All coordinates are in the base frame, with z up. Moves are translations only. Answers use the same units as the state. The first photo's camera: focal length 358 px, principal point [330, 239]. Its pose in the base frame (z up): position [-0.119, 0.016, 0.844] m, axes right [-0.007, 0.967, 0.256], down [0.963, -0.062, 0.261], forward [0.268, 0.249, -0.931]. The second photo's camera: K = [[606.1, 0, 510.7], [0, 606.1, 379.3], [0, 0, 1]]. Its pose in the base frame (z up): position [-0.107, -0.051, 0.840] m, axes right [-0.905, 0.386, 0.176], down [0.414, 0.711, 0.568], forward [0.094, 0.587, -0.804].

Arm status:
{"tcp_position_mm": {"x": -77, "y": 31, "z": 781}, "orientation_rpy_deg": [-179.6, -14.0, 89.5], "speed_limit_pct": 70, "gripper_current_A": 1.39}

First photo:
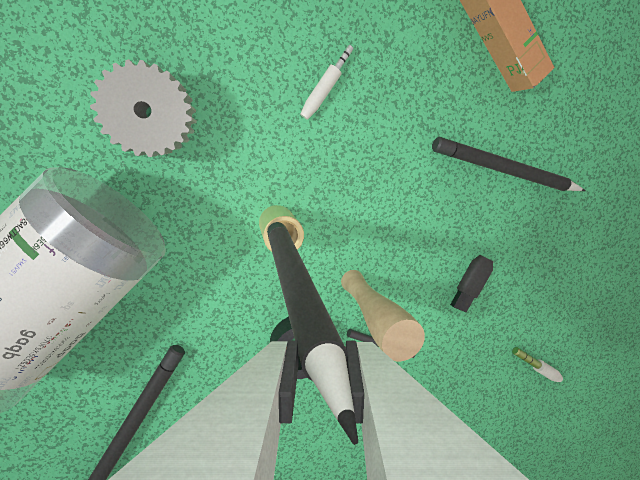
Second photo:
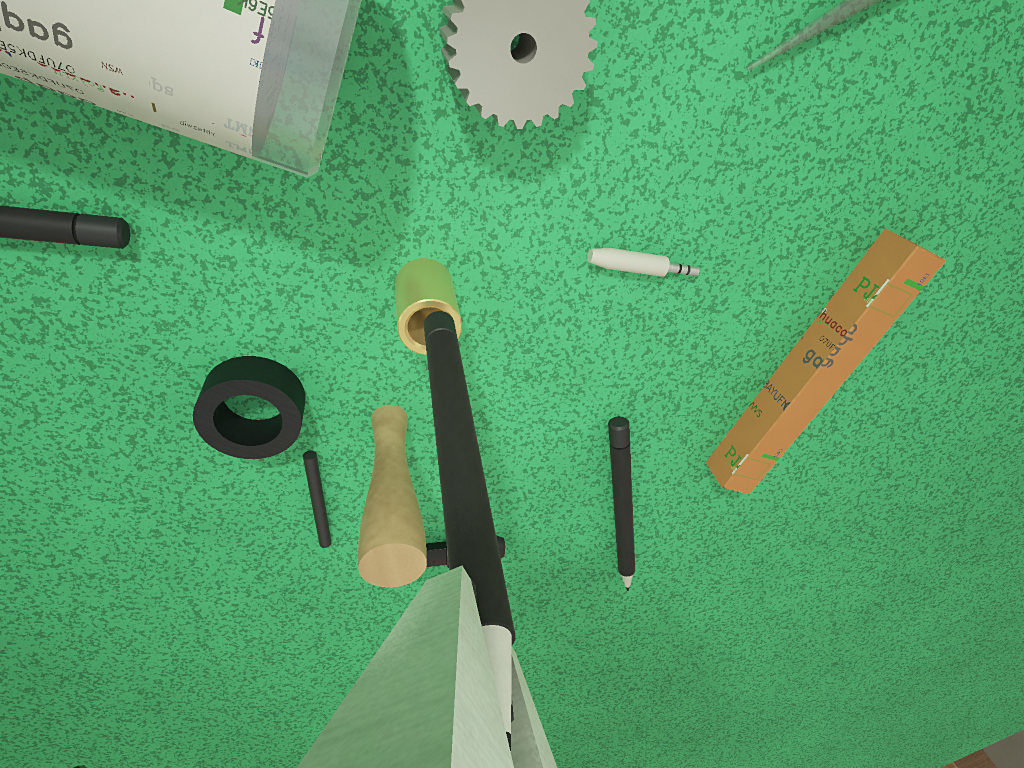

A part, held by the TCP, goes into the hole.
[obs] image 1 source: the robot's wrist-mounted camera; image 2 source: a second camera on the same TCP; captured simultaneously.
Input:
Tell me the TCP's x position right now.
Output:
-77 mm
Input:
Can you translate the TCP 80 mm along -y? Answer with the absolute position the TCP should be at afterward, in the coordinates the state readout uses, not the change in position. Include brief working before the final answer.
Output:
Now at {"x": -77, "y": 31, "z": 781}
Move by {"x": 0, "y": -80, "z": 0}
x: -77 + 0 = -77
y: 31 - 80 = -49
z: 781 + 0 = 781
So: {"x": -77, "y": -49, "z": 781}
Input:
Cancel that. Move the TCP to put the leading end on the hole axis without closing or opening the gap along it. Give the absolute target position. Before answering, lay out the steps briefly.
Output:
Now at {"x": -77, "y": 31, "z": 781}
Move by {"x": 5, "y": 4, "z": 0}
x: -77 + 5 = -72
y: 31 + 4 = 35
z: 781 + 0 = 781
So: {"x": -72, "y": 35, "z": 781}
